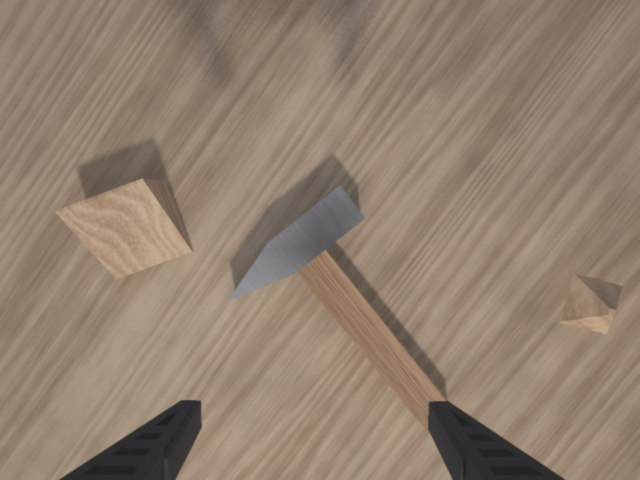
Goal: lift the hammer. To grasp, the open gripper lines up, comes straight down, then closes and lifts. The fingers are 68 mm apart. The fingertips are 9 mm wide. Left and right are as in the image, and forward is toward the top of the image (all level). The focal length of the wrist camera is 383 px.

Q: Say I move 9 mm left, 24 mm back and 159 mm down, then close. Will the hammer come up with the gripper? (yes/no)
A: no

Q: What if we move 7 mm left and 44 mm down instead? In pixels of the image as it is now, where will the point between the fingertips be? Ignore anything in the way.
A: (298, 355)

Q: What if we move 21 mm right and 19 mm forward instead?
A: (387, 354)

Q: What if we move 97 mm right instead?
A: (635, 412)

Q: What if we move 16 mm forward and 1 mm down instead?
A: (315, 362)

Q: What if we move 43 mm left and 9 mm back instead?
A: (172, 444)

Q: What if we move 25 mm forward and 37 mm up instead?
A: (314, 400)

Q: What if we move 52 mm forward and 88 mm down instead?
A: (315, 224)

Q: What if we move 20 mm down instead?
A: (315, 382)
